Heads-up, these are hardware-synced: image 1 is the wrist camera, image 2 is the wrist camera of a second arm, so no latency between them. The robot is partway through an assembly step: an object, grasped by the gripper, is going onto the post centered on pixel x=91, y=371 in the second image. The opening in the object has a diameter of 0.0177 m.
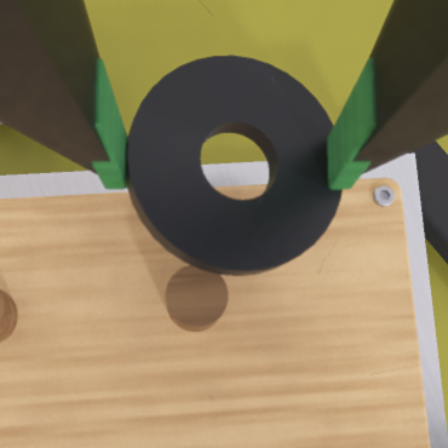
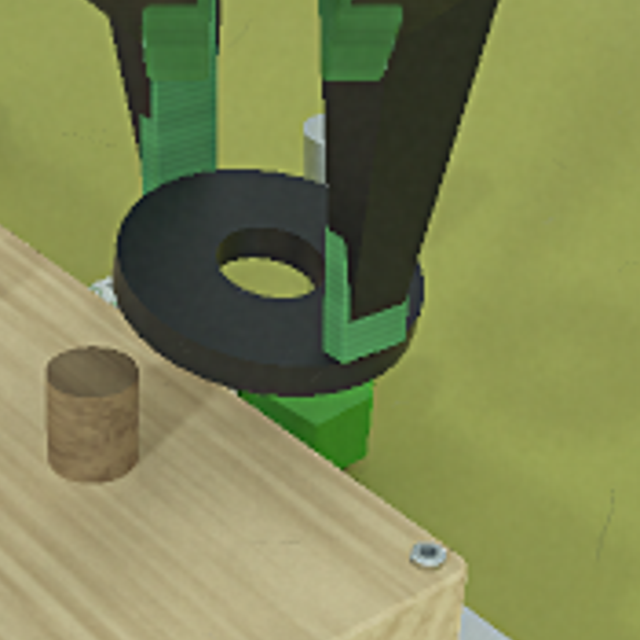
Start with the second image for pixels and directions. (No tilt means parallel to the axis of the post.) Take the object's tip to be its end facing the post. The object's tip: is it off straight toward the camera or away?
Away, by 8°.
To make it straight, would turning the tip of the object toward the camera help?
Yes
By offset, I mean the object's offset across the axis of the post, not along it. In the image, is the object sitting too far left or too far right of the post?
Right
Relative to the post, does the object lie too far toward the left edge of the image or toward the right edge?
It lies too far toward the right edge.
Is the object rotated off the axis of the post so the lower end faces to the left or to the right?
left
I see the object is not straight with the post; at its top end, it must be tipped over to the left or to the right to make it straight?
It must be tipped to the left.
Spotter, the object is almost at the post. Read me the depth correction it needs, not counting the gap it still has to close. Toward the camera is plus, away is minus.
+9.0 mm
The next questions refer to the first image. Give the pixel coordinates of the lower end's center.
(232, 169)
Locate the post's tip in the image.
(196, 295)
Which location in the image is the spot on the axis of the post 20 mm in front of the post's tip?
(199, 283)
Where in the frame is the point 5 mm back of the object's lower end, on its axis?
(238, 162)
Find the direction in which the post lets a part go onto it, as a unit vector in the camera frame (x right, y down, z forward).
[-0.04, 0.15, 0.99]
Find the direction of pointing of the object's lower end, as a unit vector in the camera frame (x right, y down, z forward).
[-0.23, 0.17, 0.96]
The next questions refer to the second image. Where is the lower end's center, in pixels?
(264, 293)
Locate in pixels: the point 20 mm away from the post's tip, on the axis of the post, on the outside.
(90, 261)
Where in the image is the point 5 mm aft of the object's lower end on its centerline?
(270, 268)
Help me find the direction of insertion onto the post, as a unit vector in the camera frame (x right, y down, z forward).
[-0.02, 0.85, 0.52]
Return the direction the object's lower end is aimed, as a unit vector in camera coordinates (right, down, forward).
[-0.15, 0.76, 0.64]
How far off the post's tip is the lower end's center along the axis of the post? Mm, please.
9.5 mm
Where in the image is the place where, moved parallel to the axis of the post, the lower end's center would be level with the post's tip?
(262, 343)
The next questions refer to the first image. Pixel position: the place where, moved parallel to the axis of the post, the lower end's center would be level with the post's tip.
(229, 181)
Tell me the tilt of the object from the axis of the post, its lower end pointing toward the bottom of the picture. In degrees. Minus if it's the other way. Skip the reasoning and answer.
+1
